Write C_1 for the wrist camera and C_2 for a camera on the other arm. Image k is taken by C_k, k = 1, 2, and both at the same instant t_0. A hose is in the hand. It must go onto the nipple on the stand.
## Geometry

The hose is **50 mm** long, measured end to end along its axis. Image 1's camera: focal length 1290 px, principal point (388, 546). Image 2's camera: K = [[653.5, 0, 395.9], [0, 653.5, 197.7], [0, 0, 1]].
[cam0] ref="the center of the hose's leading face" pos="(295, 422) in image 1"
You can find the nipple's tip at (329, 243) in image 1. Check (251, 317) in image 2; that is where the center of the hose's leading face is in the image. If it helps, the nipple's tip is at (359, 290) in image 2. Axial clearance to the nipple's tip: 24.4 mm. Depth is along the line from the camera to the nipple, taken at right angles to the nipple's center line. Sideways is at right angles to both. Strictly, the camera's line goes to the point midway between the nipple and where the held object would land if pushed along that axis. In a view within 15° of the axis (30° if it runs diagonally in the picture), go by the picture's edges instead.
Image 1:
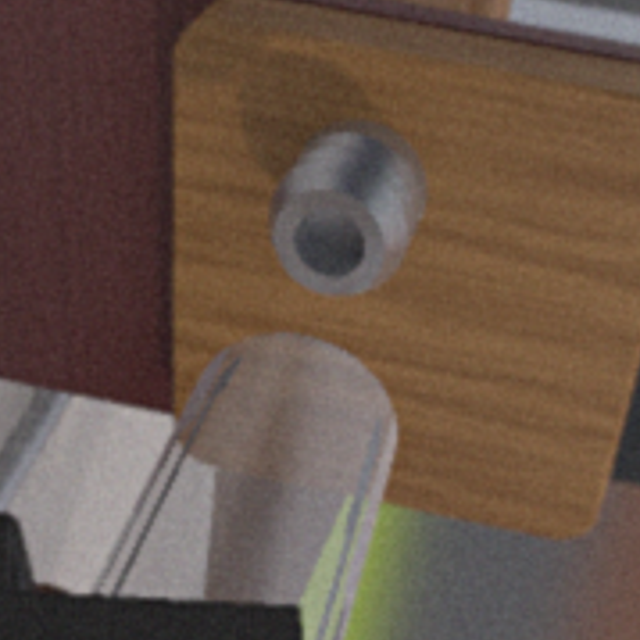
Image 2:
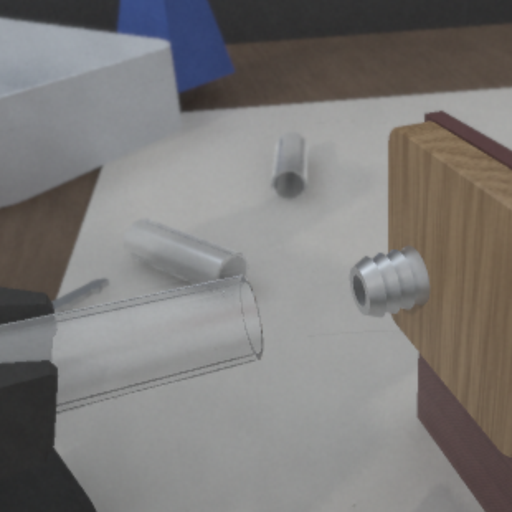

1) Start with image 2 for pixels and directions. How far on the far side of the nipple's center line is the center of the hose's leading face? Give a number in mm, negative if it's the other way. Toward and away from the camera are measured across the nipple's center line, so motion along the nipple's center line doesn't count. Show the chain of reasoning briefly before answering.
Image 2: leading end at (251, 317), nipple at (359, 290)
Image 1: leading end at (295, 422), nipple at (329, 243)
Let g be the gap along the axis, d the offset away from image 2's camera, and s the offset downward in image 2
s ≈ -0.7 mm
In image 2 it looks 21.4 mm out along the axis: 0.95 g + 0.32 d = 21.4
In image 1 it looks 4.6 mm across the axis (right is positive): -0.85 d - 0.53 s = 4.6
Solving: g = 24.2 mm, d = -5.0 mm
Answer: -5.0
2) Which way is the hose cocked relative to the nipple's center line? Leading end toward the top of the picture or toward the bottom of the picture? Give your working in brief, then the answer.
Leading end at (251, 317)
30 mm back along its center line: (80, 357)
If it were straight, that would be at (82, 363)
The difference has a component of 6.4 px toward the top of the picture
At about 5.79 px/mm, that's 6.4 / 5.79 = 1.1 mm
Its rear end leans asin(1.1 / 30) = 2° that way, so its leading end points toward the bottom of the picture
Answer: Down
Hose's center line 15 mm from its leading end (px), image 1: (251, 536)
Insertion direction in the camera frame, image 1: [0.20, -0.61, 0.77]
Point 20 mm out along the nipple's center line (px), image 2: (269, 315)
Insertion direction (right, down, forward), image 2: [0.89, -0.20, 0.41]
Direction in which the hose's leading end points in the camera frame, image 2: [0.89, -0.15, 0.43]
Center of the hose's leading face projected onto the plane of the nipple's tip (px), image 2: (366, 285)
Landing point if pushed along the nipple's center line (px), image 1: (361, 285)
